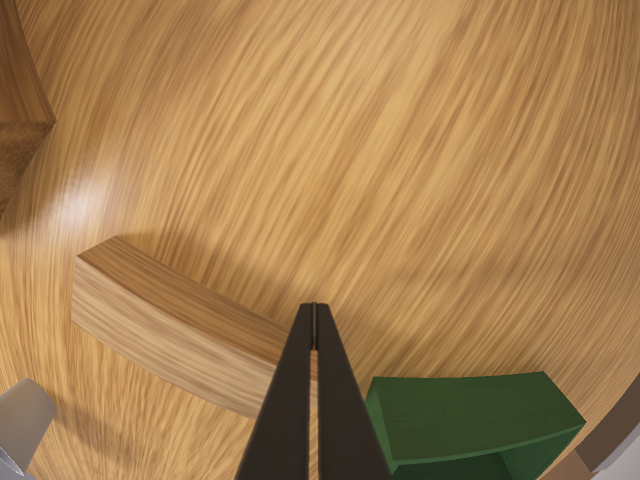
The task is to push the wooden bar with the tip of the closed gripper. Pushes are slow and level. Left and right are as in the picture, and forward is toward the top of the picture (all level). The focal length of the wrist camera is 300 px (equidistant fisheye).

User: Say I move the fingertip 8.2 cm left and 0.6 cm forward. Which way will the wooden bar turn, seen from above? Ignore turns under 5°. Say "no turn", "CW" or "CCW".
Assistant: CCW

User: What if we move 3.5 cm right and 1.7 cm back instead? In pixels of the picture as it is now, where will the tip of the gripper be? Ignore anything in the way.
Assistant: (401, 342)

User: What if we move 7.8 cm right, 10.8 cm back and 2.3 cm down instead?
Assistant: (434, 424)
